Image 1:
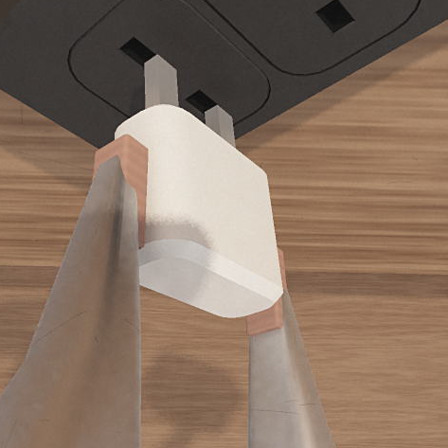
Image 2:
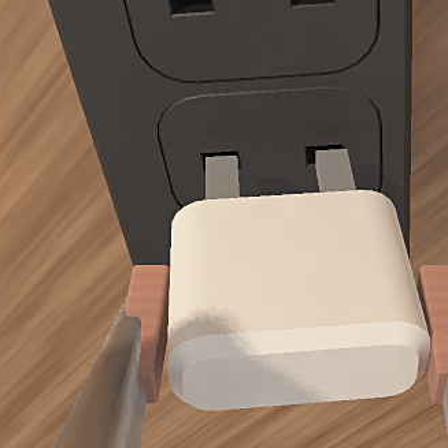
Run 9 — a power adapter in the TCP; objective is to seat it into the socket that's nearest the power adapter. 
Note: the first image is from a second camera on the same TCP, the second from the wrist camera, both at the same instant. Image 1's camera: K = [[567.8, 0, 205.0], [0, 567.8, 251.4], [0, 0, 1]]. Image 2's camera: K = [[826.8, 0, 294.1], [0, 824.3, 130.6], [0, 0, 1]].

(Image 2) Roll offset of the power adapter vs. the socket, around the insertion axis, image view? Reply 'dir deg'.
cw 5

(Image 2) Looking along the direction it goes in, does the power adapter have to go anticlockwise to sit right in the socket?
Yes

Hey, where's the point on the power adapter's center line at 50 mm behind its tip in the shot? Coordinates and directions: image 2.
(300, 367)

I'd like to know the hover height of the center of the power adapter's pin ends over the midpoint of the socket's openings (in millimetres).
6 mm

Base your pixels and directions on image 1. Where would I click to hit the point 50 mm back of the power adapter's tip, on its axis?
(205, 282)

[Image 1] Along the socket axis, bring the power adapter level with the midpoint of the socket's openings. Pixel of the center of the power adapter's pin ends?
(191, 72)

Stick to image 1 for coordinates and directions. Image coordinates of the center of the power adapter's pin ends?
(191, 90)

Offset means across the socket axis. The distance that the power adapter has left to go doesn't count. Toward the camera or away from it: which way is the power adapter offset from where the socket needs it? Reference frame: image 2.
Toward

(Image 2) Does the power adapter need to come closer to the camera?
No.

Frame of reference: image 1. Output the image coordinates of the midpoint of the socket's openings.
(171, 80)

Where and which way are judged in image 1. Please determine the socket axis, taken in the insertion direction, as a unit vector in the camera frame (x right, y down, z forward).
[0.01, -0.87, 0.49]

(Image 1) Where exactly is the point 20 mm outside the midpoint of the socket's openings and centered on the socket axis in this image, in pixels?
(168, 143)

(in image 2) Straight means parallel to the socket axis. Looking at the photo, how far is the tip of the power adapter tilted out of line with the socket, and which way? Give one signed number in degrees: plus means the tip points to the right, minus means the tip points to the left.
-5°

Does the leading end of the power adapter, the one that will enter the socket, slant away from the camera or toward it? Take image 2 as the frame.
away

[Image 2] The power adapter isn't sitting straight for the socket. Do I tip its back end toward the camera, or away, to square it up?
Away

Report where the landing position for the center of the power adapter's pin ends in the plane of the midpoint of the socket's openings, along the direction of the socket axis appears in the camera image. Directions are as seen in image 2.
(276, 139)

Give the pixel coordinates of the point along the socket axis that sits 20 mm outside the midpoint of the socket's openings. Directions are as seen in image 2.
(271, 228)

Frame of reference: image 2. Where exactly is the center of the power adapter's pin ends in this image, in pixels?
(276, 159)

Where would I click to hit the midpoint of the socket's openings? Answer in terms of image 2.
(272, 159)

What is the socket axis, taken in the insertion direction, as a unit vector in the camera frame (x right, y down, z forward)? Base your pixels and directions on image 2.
[0.00, -0.65, 0.76]
